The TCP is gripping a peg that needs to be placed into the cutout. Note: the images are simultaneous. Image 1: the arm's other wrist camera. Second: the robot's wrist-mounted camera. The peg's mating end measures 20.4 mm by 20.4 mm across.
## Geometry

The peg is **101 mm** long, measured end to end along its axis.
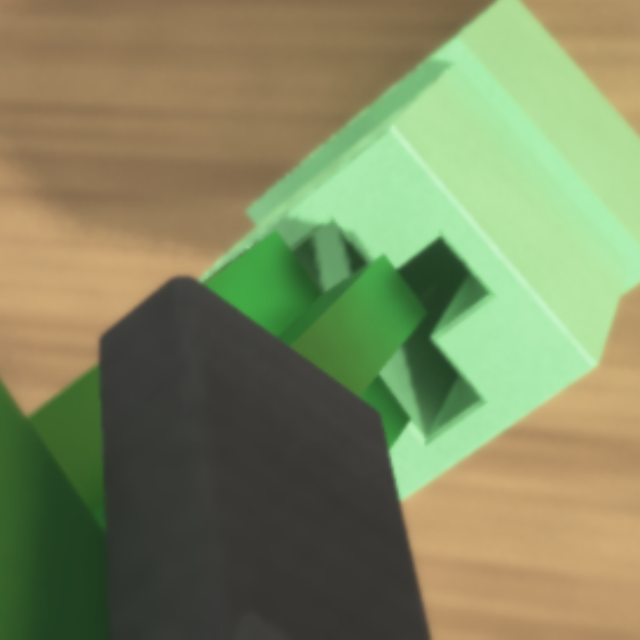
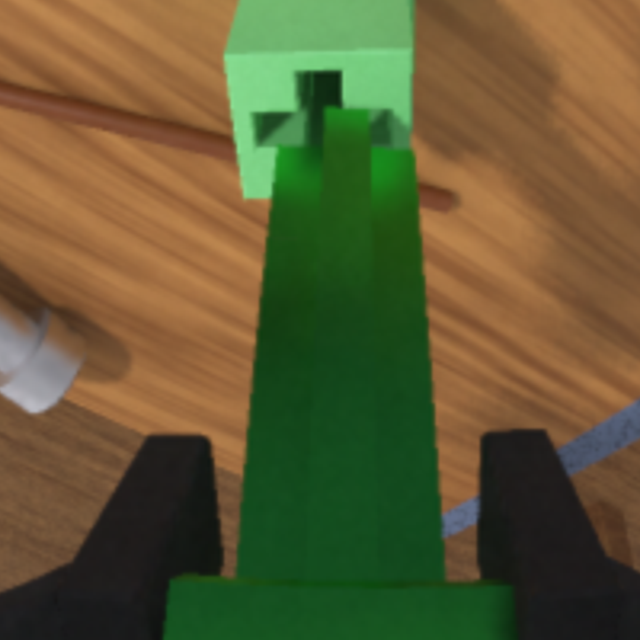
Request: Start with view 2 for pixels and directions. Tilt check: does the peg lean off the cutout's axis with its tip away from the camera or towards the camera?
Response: towards

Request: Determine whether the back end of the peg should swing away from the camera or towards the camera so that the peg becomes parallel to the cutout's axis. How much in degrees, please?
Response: 2 degrees towards

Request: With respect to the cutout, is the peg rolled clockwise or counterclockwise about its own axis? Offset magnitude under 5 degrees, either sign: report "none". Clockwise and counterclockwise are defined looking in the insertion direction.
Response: none

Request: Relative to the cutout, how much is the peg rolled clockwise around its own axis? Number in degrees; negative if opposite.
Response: 4

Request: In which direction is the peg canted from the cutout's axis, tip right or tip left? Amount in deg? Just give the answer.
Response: 0 degrees

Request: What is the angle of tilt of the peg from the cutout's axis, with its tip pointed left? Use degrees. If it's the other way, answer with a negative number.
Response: 0

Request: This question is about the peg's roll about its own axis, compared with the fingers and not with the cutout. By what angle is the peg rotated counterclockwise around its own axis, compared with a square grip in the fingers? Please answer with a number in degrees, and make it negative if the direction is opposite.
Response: -4

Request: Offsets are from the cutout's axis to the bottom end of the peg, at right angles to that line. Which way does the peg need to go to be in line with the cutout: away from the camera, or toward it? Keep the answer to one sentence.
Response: It needs to go toward the camera.

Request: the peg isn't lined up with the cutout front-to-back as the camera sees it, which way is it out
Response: back, away from the camera

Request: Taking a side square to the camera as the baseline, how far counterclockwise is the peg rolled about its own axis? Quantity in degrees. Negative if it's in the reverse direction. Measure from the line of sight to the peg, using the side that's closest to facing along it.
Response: -1
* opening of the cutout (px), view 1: (377, 331)
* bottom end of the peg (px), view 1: (315, 341)
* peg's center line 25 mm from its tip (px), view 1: (226, 433)
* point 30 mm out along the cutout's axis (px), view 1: (290, 453)
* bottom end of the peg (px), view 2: (345, 163)
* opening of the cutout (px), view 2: (322, 130)
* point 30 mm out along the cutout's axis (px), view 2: (314, 269)
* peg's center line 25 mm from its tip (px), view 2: (343, 287)
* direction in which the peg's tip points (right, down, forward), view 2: [-0.02, -0.69, 0.72]
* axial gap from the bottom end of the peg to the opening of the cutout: 4 mm
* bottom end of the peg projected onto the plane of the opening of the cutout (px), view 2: (345, 145)
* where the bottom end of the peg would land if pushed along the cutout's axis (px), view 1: (327, 326)

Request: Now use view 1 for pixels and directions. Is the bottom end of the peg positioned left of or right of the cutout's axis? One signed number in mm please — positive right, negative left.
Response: -5

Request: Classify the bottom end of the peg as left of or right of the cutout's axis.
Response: left
